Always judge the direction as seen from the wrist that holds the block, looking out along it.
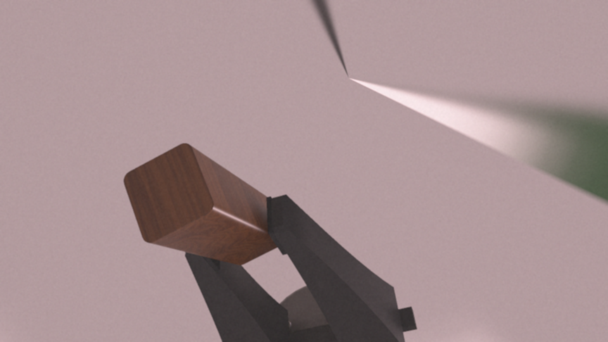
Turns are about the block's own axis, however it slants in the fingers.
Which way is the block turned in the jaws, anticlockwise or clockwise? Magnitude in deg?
Clockwise, 12.9 degrees
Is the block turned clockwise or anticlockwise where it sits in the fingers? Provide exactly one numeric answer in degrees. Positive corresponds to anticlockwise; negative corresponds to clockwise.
-12.9
